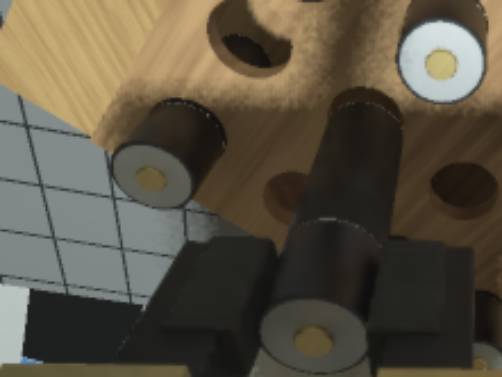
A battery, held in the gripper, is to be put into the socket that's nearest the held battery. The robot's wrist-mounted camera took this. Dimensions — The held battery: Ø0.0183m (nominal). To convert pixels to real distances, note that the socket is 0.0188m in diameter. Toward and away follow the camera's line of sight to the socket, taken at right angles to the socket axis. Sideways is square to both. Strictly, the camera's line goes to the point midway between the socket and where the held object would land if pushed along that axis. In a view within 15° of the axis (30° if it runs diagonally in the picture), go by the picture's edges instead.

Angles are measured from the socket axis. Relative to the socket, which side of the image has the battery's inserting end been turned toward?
Left
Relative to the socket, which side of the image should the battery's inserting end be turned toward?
Right
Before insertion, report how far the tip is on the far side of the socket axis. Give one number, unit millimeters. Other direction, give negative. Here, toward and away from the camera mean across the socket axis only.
0
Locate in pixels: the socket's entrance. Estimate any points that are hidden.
[365, 122]
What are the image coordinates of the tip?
[365, 136]
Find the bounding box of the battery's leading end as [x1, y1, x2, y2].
[326, 101, 403, 168]
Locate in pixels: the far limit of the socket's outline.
[356, 152]
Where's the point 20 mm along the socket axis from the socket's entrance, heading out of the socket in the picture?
[352, 164]
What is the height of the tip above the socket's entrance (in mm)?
7
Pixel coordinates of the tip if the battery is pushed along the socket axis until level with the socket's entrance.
[369, 123]
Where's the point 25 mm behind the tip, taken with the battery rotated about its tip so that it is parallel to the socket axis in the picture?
[347, 194]
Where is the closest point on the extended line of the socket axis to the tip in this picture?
[361, 135]
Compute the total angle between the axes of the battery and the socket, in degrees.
2
